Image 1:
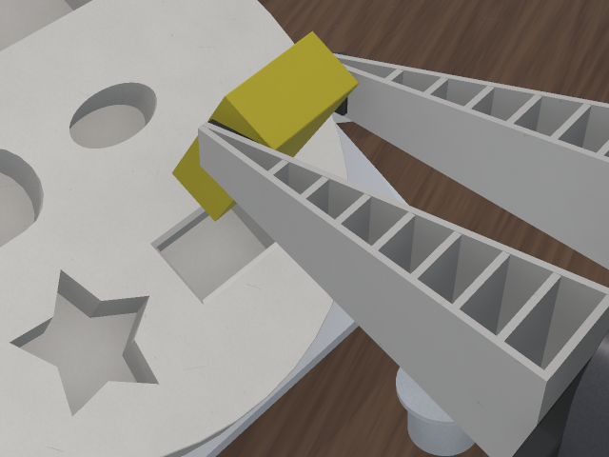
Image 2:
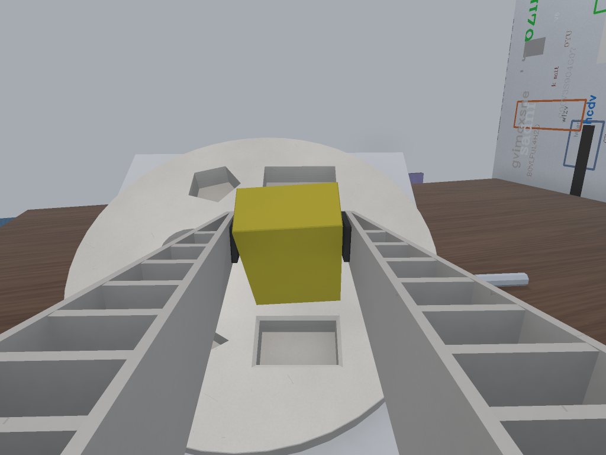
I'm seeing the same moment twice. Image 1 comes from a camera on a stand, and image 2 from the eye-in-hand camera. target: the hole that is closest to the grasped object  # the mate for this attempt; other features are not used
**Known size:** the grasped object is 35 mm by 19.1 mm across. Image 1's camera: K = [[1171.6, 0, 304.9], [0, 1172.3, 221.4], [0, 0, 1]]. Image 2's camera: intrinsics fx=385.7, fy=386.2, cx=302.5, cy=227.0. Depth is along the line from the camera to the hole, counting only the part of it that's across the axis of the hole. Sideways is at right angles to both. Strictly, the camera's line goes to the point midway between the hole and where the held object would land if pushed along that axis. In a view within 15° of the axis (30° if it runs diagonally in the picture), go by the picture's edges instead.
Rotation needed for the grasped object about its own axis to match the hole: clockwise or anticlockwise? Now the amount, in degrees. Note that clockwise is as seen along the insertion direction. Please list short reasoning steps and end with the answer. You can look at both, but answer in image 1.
Across its leading end, its midline runs from (212, 142) to (254, 189)
Matched to the hole, that would run from (213, 141) to (254, 189)
So it's rolled about 2° anticlockwise
Answer: 2° clockwise
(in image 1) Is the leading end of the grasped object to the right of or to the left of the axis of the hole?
left
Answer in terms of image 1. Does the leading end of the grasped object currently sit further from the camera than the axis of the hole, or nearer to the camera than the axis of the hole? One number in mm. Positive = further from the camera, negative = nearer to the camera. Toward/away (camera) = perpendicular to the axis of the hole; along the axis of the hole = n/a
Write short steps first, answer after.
Image 1: leading end at (233, 165), hole at (222, 239)
Image 2: leading end at (297, 283), hole at (297, 340)
Let g be the gap along the axis, d the offset away from image 1's camera, and s the offset to the right in image 1
s ≈ -11.3 mm
In image 1 it looks 19.2 mm out along the axis: 0.51 g + 0.86 d + 0.03 s = 19.2
In image 2 it looks 1.6 mm across the axis (right is positive): 0.99 d + 0.17 s = 1.6
Solving: g = 32.3 mm, d = 3.6 mm
Answer: 3.6
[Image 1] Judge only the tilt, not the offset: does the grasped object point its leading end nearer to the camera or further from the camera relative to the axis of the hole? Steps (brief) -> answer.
Leading end at (233, 165)
50 mm back along its center line: (293, 90)
If it were straight, that would be at (295, 81)
The difference has a component of 8.2 px nearer to the camera
At about 2.95 px/mm, that's 8.2 / 2.95 = 2.8 mm
Its tail end leans asin(2.8 / 50) = 3° that way, so its leading end points further from the camera
Answer: further
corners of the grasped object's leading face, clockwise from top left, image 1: (171, 173), (251, 112), (292, 158), (214, 222)
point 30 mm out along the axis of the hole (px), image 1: (254, 199)
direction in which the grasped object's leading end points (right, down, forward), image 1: [-0.37, 0.36, 0.86]
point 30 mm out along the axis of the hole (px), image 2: (295, 310)
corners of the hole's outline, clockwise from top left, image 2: (259, 319), (336, 318), (338, 363), (255, 363)
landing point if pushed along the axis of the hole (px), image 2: (299, 317)
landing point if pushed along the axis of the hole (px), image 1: (200, 210)
